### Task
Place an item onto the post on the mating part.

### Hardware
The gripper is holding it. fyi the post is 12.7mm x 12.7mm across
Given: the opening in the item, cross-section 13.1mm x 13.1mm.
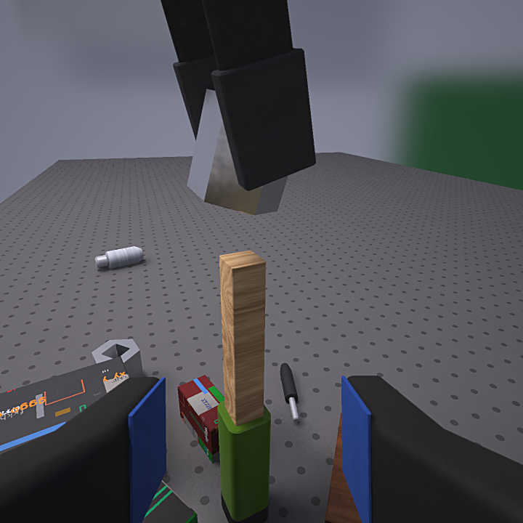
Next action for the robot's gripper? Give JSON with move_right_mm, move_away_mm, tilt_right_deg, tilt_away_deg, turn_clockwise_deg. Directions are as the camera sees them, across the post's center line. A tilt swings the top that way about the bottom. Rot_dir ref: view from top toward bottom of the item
{"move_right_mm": 3.0, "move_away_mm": -3.7, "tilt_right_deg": -15, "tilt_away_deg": 0, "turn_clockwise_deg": -27}
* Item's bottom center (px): (232, 199)
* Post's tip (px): (242, 258)
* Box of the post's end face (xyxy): [218, 250, 267, 268]
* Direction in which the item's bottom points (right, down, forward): [-0.27, 0.89, 0.36]
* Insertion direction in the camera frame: [-0.01, 0.92, 0.39]
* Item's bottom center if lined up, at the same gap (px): (241, 202)
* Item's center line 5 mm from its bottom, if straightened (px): (232, 184)
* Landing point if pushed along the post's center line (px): (233, 255)
